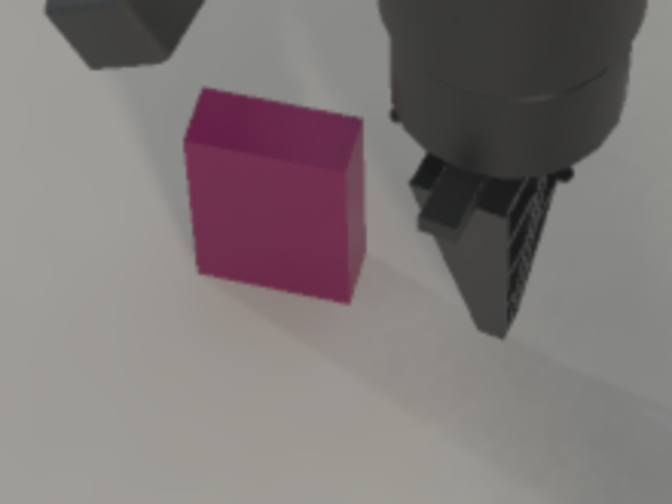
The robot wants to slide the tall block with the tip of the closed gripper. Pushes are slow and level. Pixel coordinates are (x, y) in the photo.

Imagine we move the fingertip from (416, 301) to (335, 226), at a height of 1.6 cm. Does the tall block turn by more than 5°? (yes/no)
yes
